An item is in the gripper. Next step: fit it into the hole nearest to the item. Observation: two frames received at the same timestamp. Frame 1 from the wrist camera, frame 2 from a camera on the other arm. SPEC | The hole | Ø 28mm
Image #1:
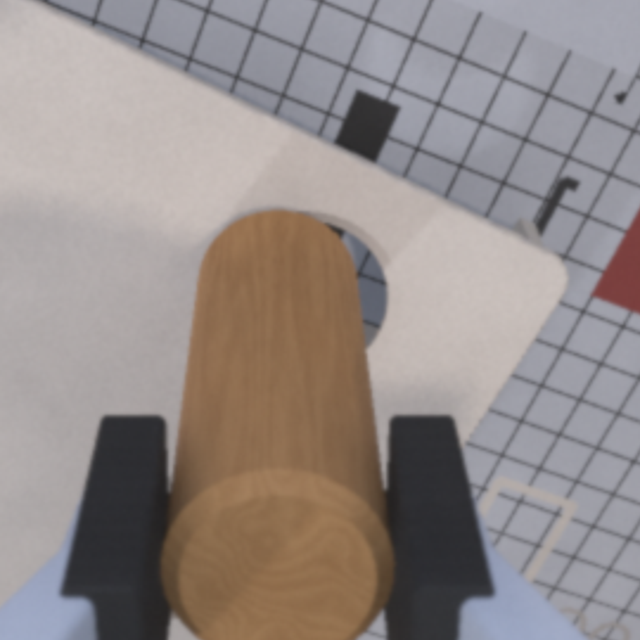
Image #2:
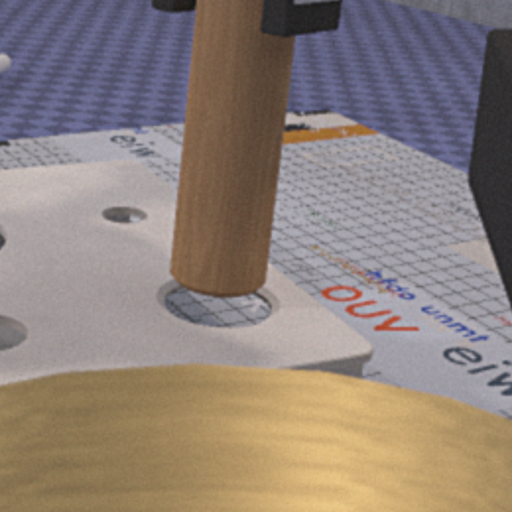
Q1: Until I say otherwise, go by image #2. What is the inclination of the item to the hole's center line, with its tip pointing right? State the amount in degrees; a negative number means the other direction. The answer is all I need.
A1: -1

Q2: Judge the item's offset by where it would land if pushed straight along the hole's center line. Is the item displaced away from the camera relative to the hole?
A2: Yes

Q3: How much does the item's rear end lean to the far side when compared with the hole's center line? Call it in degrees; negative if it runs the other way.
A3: 3

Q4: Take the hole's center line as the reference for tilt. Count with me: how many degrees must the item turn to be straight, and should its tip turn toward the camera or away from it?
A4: 3 degrees, away from the camera.

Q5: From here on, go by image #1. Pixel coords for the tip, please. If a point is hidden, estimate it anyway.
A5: (277, 282)

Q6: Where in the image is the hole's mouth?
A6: (303, 304)

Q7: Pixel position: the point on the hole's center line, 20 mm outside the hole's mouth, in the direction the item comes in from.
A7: (306, 361)

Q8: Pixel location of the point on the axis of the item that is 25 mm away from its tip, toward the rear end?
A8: (277, 346)

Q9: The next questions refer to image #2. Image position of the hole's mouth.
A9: (218, 299)

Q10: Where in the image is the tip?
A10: (217, 282)

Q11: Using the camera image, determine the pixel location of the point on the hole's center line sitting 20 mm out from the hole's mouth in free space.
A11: (224, 227)

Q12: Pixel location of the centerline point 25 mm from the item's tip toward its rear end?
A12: (227, 190)

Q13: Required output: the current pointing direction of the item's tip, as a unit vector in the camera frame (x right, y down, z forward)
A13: [-0.10, 0.97, 0.24]

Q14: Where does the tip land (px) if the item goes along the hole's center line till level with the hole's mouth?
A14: (216, 289)

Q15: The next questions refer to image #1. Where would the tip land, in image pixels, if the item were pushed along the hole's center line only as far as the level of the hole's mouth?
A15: (277, 277)
